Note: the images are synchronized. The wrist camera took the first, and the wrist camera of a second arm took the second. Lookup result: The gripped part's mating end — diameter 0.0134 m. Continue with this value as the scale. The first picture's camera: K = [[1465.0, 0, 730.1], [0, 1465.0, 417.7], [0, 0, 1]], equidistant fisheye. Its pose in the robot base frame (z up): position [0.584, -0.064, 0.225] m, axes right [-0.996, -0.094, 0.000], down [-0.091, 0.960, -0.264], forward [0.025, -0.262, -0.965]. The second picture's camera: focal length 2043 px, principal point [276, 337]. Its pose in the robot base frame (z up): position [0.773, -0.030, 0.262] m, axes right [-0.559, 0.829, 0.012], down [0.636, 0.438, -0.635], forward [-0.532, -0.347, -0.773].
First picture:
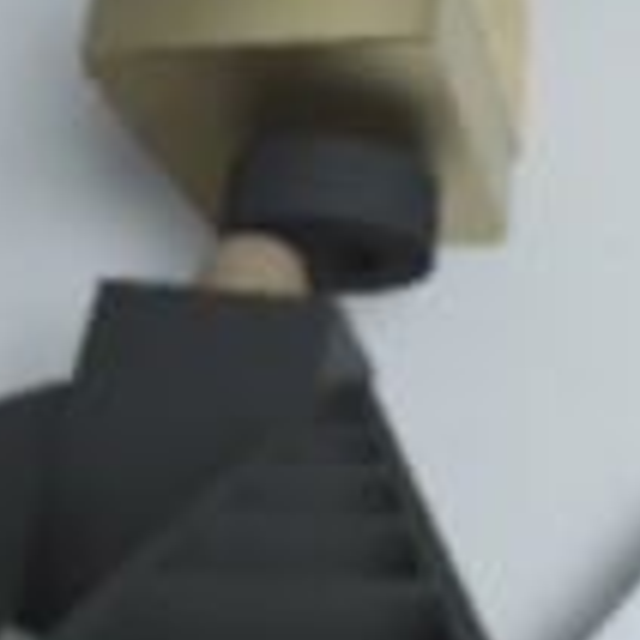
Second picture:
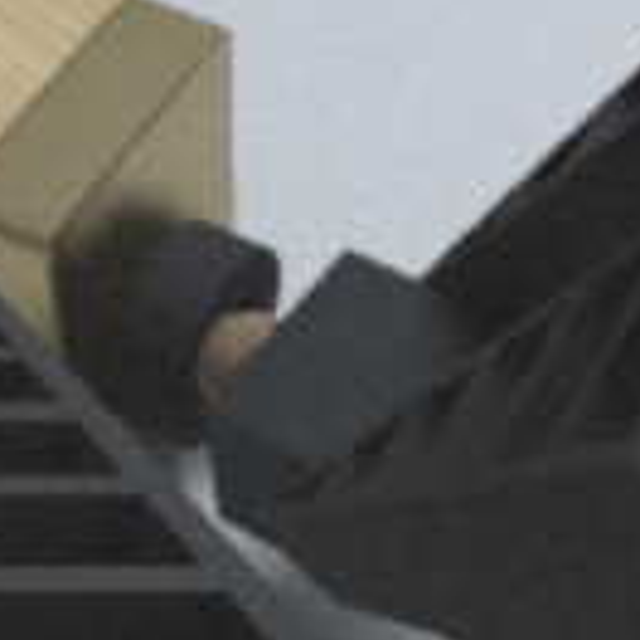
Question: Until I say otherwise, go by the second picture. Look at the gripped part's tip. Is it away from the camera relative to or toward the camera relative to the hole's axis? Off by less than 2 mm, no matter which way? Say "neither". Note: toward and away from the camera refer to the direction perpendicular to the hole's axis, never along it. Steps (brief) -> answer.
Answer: The second picture: tip at [220, 352], hole at [229, 349]
The first picture: tip at [259, 255], hole at [326, 258]
Let g be the gap along the axis, d the offset away from the second picture's camera, and s the offset downward in the second picture
s ≈ 0.8 mm
In the second picture it looks -0.8 mm out along the axis: 0.95 g + 0.31 d = -0.8
In the first picture it looks -8.2 mm across the axis (right is positive): 0.79 d - 0.62 s = -8.2
Solving: g = 2.3 mm, d = -9.8 mm
Answer: toward
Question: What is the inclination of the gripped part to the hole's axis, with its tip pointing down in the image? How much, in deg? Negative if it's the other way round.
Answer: -2
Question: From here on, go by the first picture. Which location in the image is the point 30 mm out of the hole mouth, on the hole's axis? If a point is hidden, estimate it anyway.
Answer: [307, 496]
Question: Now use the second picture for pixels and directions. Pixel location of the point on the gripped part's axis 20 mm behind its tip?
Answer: [357, 419]
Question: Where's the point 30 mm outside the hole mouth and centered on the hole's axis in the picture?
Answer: [443, 442]
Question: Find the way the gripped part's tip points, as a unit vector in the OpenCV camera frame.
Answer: [-0.82, -0.39, 0.43]
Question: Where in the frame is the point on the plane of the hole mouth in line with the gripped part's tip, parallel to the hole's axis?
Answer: [204, 345]
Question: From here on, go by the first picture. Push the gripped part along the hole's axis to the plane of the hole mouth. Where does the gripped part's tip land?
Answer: [261, 236]
